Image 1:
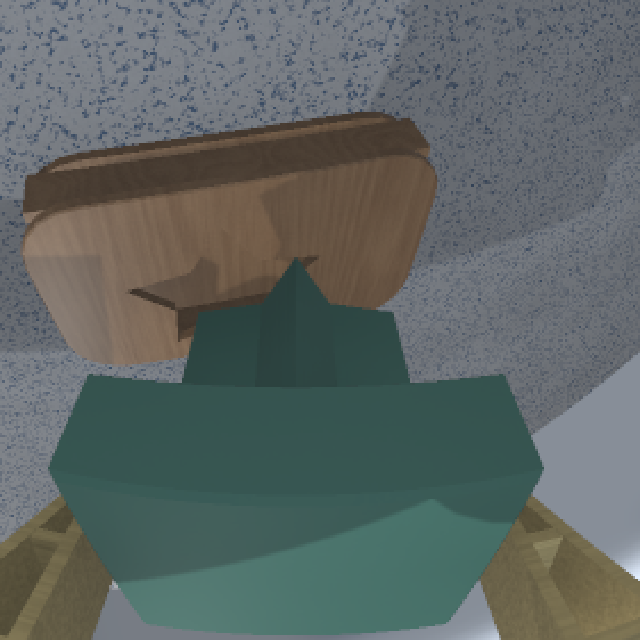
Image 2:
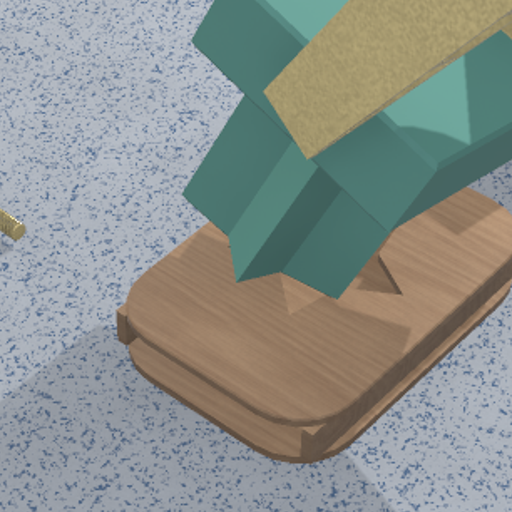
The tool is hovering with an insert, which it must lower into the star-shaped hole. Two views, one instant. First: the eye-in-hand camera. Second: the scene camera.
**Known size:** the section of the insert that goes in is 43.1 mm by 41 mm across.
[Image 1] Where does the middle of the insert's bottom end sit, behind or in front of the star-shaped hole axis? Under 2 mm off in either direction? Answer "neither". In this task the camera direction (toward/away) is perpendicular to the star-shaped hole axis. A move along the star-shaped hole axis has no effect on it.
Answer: Behind
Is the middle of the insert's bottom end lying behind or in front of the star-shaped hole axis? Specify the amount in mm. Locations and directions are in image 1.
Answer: 8.8 mm behind
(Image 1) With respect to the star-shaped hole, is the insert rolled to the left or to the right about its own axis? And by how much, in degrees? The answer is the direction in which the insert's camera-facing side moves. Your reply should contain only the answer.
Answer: 0 deg
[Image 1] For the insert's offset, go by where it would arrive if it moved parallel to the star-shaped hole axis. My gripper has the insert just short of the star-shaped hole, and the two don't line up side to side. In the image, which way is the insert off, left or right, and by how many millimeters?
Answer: Right, 12.2 mm
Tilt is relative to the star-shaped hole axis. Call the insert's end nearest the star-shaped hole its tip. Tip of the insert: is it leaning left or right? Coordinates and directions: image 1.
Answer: Right.
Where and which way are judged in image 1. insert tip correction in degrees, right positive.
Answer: -14
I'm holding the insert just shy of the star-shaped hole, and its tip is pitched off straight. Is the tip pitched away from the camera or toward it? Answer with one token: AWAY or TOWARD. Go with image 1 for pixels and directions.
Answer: AWAY
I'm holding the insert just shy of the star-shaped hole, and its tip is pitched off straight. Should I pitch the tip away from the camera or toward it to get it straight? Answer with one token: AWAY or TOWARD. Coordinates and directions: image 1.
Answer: TOWARD
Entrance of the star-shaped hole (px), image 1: (226, 292)
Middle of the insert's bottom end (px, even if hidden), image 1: (296, 334)
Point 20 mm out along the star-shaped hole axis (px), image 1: (248, 369)
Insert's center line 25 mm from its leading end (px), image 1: (296, 415)
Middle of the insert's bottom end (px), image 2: (266, 234)
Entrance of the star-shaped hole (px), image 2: (324, 250)
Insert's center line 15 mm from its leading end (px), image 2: (297, 190)
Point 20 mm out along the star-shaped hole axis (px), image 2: (328, 187)
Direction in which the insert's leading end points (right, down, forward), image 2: [-0.38, 0.60, 0.70]
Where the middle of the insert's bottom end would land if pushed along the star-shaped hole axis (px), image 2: (266, 268)
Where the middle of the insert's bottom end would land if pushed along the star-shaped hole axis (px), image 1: (282, 297)
